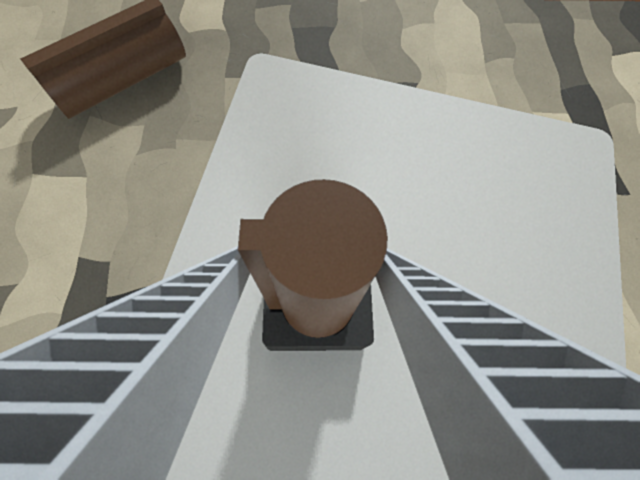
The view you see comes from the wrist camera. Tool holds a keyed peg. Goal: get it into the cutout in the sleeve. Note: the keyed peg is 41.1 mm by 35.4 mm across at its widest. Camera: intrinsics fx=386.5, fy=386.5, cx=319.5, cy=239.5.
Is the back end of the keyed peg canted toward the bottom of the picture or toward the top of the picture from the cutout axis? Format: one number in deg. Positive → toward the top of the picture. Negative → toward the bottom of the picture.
0
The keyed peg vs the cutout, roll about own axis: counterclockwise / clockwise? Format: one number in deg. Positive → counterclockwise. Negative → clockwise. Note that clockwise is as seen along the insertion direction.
-1
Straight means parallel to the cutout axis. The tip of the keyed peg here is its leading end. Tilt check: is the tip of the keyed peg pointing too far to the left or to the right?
right
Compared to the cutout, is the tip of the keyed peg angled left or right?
Right.
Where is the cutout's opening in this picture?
(318, 301)
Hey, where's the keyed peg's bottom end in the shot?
(318, 300)
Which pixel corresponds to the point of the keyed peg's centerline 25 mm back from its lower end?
(319, 288)
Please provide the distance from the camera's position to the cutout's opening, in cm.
19.7 cm
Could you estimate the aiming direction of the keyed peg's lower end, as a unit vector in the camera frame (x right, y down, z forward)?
[-0.02, 0.35, 0.94]
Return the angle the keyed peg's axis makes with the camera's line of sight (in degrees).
12
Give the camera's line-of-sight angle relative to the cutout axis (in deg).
12
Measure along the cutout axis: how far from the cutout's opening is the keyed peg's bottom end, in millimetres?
Hard to tell from nearly end-on: about 1 to 21 mm. A side view would settle it.
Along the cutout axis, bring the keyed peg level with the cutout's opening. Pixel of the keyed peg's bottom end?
(317, 302)
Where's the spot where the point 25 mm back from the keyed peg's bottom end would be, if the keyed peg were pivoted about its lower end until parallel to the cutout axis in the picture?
(321, 288)
